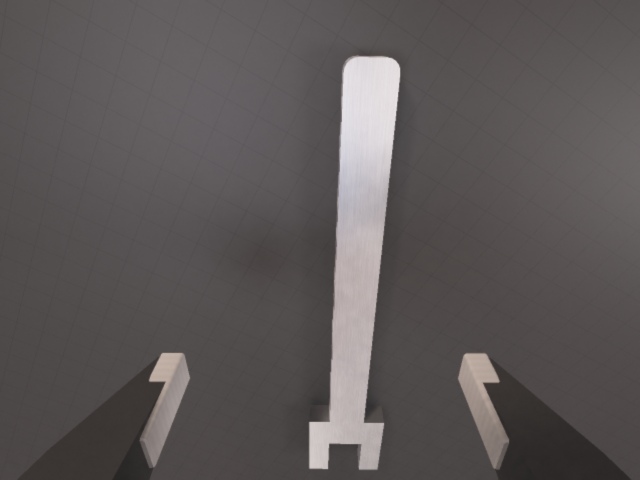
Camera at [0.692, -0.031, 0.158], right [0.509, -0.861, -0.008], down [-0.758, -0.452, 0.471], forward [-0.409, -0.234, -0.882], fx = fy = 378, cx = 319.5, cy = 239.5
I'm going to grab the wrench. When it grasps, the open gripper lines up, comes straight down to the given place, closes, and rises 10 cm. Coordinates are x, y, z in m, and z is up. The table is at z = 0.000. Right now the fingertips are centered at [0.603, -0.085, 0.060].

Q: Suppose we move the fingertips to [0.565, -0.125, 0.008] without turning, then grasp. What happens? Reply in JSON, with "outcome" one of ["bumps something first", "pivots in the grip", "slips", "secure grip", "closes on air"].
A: {"outcome": "secure grip"}
